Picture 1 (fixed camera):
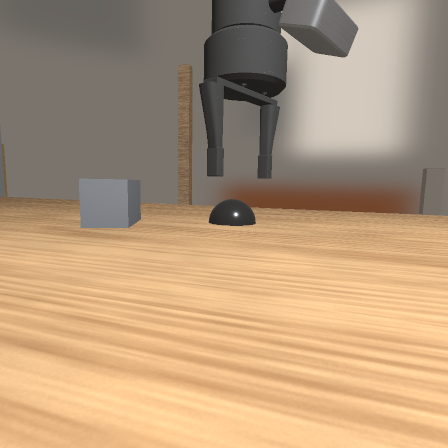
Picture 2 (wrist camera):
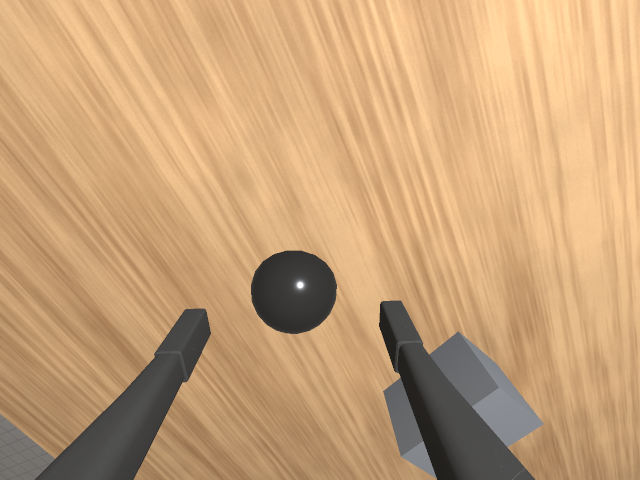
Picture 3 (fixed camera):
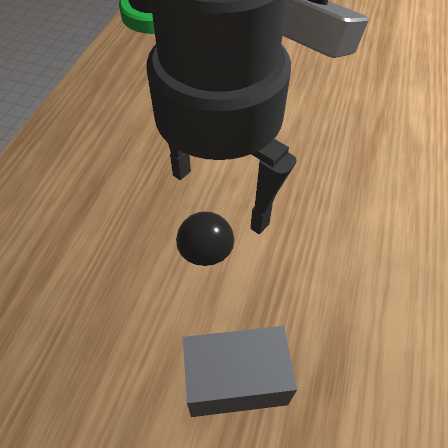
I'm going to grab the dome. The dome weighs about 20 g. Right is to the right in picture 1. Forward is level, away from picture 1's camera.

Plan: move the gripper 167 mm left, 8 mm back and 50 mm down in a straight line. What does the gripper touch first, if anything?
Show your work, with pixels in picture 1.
Path of the gripper's tip: [242, 177] to [76, 224]
Height above the table: 48 mm to -2 mm
After 74 mm, a finger hits the block at [129, 179].
Answer: The block
